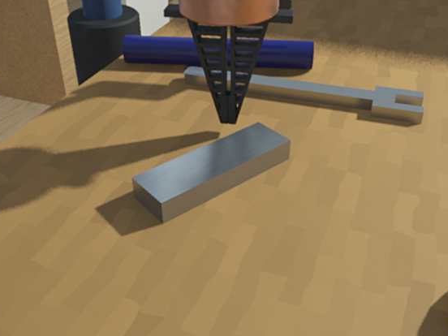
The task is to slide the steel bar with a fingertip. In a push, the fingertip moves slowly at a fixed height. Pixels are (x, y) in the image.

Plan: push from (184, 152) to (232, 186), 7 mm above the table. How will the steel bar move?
It slides, and turns counterclockwise by about 30° (seen from above).
